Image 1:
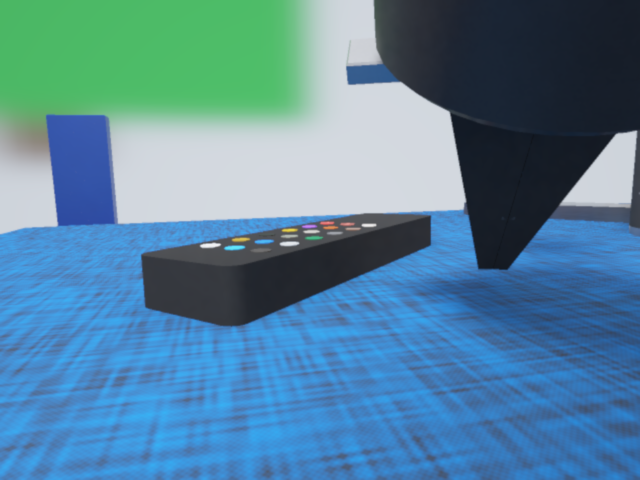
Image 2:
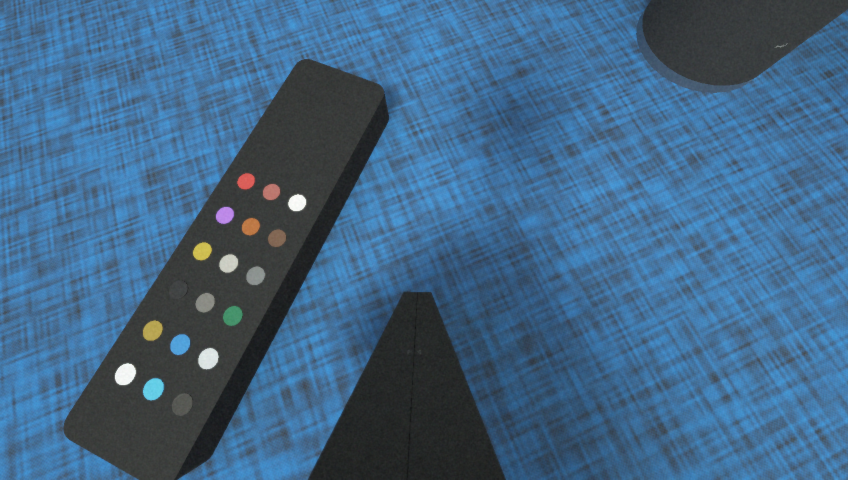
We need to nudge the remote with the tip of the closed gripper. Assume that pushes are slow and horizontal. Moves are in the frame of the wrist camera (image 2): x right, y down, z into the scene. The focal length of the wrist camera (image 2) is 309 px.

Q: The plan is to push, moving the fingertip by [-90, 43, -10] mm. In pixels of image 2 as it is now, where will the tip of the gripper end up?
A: [163, 430]

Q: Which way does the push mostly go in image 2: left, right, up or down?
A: left

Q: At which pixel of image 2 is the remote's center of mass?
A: [257, 241]

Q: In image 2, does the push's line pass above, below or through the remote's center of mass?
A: Below it

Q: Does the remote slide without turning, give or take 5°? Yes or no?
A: No

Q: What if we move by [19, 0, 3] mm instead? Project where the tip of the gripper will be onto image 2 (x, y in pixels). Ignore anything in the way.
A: [464, 302]

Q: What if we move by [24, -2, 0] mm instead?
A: [478, 299]
